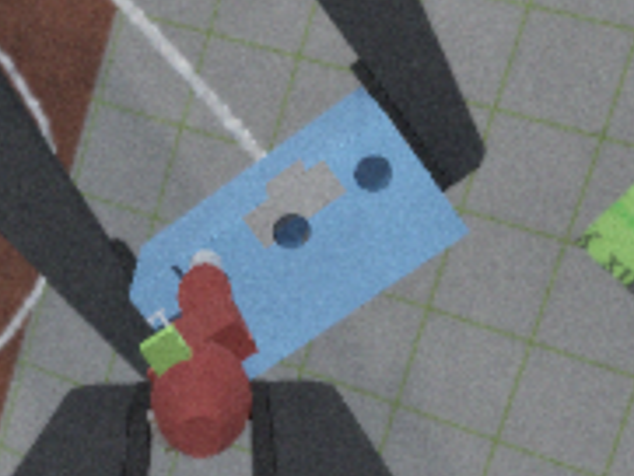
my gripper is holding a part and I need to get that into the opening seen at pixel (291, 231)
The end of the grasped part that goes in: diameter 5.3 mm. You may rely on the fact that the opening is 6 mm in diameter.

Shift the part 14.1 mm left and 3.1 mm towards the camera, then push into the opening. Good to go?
Not yet. That move goes the wrong way. Shift the part 14.1 mm right and 3.1 mm towards the camera. Then guide it straight in.
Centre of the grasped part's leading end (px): (205, 265)
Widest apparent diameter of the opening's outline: 38 px
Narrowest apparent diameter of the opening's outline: 36 px
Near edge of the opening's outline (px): (290, 213)
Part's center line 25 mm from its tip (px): (204, 318)
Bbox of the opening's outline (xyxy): [273, 213, 310, 249]
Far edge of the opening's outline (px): (293, 249)
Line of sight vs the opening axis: 15.2°
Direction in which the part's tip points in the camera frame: [0.05, -0.31, 0.95]
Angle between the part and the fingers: 6.7°
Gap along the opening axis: 4.3 mm
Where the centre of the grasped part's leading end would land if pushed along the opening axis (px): (206, 258)
